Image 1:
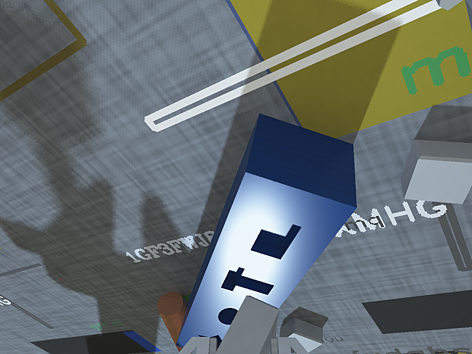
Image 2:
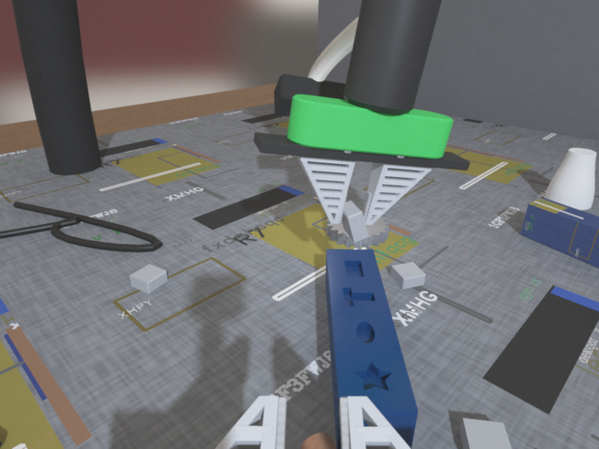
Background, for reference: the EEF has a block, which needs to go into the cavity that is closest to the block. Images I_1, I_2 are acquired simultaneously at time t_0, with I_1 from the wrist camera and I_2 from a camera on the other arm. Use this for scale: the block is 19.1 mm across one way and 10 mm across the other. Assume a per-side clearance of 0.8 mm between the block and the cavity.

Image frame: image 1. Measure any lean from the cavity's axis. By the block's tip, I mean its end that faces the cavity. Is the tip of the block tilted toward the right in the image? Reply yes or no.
yes
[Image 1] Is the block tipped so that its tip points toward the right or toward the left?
Its tip points toward the right.
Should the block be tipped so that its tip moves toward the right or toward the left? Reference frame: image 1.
Its tip should move toward the left.
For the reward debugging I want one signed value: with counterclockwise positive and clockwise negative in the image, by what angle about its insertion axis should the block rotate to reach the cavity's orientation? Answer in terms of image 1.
-16°
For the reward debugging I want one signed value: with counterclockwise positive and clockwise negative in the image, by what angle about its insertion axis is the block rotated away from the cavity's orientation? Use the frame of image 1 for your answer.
16°
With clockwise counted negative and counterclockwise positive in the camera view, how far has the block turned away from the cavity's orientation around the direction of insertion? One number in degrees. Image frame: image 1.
+16°
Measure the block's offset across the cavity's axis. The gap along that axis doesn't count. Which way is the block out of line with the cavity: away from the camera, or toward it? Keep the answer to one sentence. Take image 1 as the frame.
It is out of line away from the camera.
